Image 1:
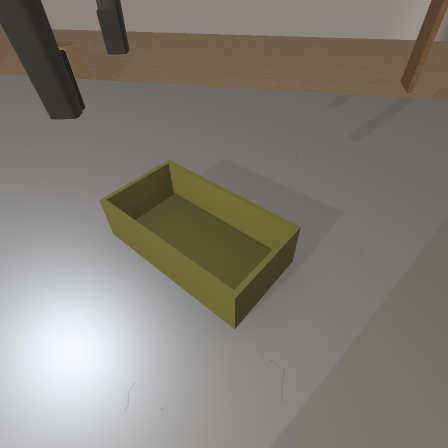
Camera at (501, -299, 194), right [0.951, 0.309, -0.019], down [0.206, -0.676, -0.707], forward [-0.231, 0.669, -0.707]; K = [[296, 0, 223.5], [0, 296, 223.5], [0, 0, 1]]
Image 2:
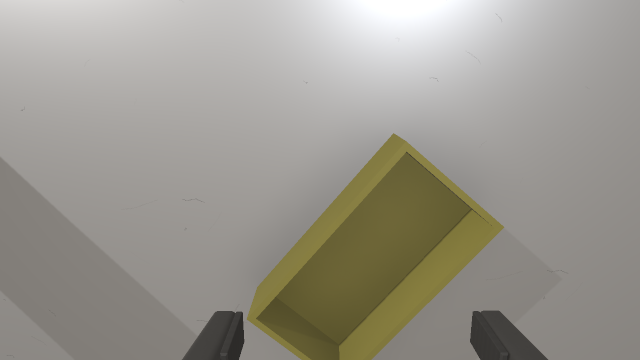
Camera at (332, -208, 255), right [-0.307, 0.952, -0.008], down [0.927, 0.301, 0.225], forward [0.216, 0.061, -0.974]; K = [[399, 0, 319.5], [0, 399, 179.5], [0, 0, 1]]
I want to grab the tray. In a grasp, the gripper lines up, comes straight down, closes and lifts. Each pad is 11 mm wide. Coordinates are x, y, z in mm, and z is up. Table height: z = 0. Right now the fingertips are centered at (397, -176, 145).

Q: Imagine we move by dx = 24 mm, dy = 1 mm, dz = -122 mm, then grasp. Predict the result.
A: It's held firmly, and lifts cleanly.
